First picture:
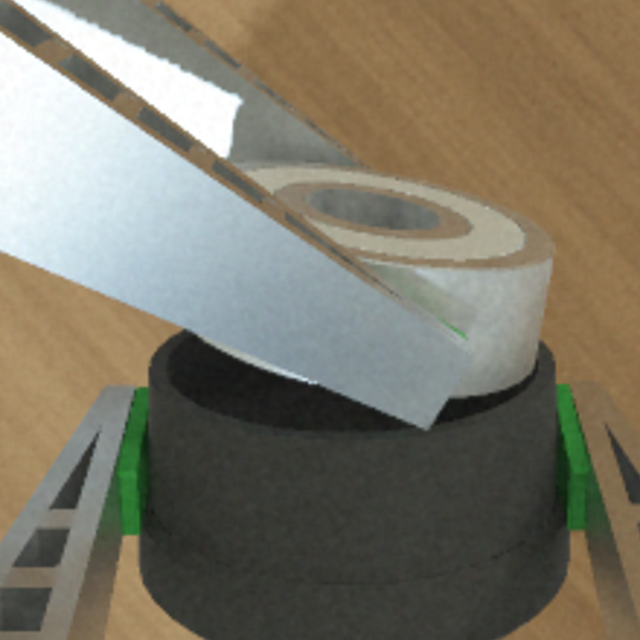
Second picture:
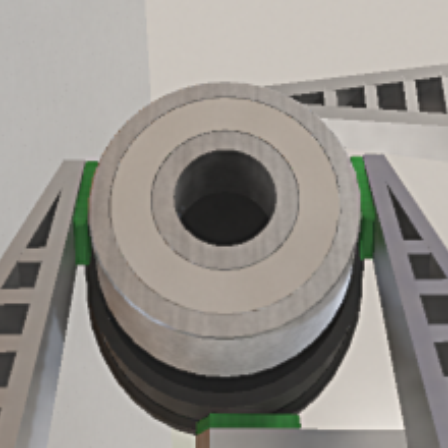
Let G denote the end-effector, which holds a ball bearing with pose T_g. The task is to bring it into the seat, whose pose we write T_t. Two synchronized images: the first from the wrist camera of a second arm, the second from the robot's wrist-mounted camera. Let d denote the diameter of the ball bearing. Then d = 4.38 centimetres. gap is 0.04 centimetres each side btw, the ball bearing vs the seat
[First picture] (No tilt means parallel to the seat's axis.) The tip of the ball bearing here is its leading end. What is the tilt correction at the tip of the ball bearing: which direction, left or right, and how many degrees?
Right, 9.9°
